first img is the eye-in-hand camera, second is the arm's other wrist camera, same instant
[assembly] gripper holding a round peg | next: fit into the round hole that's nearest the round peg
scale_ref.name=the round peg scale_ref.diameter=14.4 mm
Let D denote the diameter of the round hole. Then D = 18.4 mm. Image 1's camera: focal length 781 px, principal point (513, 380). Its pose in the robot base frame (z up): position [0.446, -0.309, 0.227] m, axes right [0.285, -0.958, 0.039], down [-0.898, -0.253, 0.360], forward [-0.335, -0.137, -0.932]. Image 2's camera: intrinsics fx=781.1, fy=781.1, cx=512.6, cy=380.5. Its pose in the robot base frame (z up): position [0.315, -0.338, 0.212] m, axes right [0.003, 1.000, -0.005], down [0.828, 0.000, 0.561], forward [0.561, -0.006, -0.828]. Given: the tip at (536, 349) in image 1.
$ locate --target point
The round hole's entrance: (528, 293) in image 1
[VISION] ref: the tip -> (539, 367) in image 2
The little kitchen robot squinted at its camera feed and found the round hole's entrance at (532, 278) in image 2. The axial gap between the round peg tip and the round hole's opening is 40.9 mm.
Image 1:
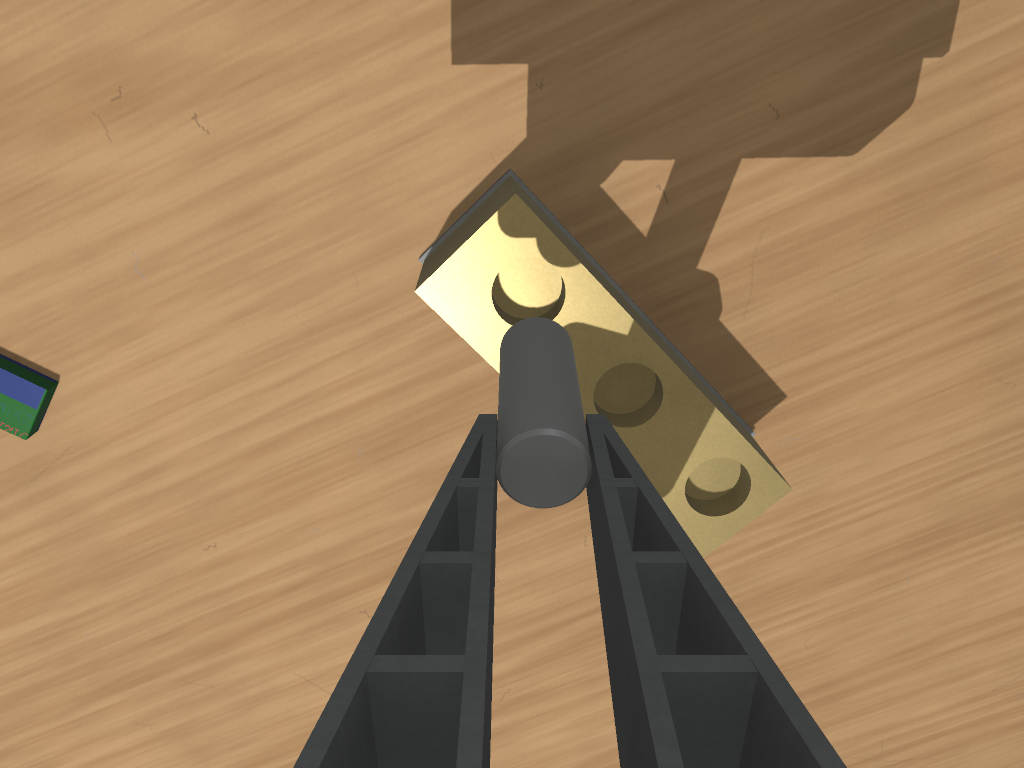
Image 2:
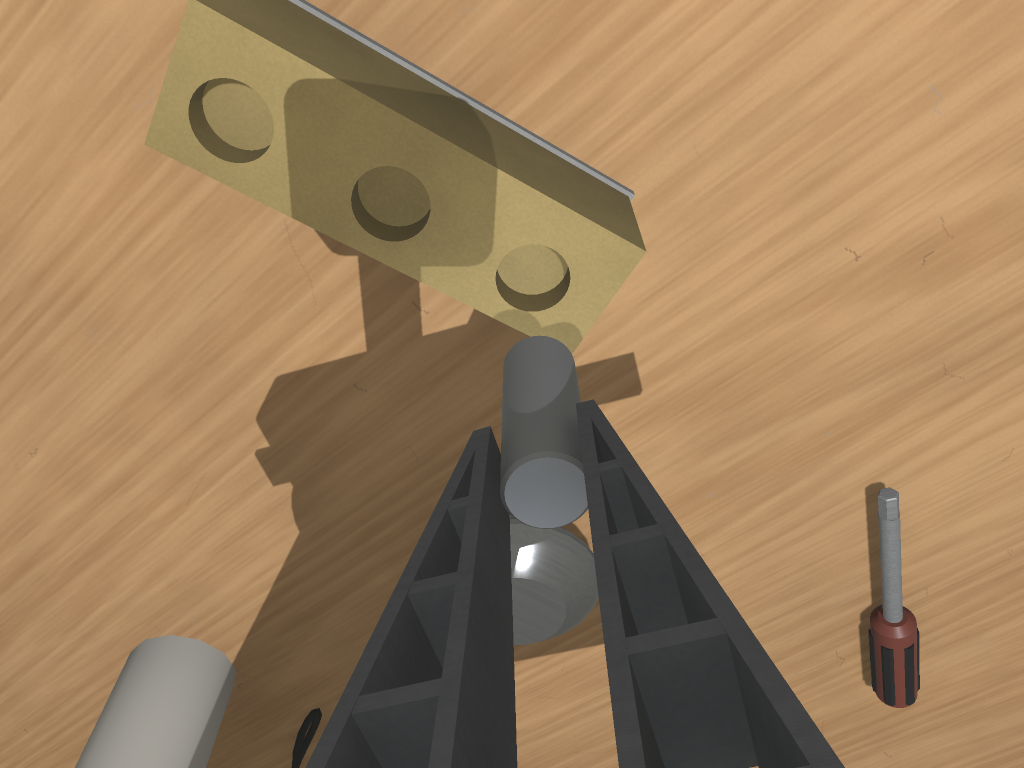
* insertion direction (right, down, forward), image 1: [-0.04, -0.36, 0.93]
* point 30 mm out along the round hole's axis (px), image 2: (535, 342)
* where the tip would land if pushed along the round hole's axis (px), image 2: (535, 275)
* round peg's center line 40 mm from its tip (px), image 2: (546, 481)

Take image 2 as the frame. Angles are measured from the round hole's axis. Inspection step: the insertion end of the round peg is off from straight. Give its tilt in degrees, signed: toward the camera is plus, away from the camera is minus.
-7°

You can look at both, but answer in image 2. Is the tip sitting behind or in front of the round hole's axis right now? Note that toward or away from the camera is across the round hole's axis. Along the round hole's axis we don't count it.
in front

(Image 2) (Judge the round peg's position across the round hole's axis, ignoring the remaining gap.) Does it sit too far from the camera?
No.
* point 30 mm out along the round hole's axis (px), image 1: (536, 329)
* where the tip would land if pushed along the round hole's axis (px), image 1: (525, 296)
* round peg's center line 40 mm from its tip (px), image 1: (543, 460)

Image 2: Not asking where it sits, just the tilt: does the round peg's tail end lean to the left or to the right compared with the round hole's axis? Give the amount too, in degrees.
right, 1 degree
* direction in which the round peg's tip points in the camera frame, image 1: [0.00, -0.46, 0.89]
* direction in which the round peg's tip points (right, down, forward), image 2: [0.00, -0.46, 0.89]

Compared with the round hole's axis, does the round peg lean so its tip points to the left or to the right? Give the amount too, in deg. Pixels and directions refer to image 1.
right, 3 degrees
